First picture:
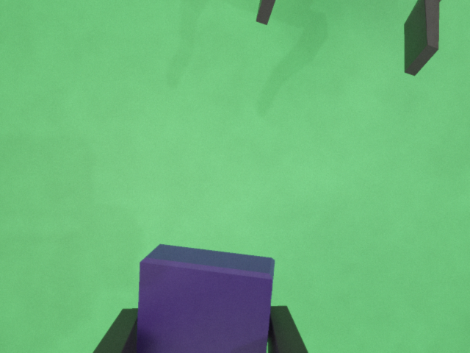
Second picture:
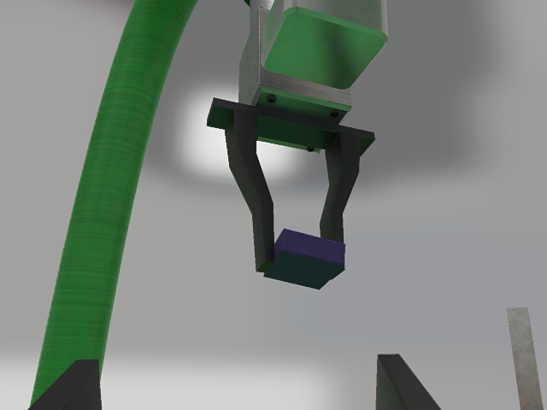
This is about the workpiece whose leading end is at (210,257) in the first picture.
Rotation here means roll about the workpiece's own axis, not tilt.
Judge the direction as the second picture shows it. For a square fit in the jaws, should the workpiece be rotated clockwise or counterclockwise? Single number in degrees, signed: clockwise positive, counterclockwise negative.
-10
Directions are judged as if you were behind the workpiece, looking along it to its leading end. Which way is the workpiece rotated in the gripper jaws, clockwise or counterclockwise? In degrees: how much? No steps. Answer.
counterclockwise, 10°
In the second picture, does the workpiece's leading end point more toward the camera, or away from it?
toward
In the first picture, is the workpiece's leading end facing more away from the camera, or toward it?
toward
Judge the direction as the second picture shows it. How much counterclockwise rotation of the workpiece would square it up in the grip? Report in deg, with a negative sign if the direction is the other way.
+10
